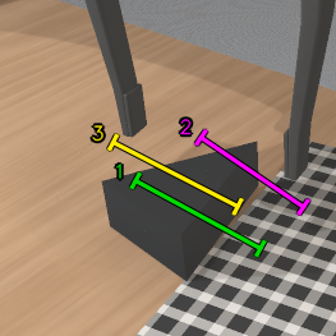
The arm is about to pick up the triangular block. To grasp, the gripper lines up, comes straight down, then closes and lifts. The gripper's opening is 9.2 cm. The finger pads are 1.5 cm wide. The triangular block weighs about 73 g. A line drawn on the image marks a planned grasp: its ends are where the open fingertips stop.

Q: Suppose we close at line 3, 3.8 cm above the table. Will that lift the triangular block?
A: No.
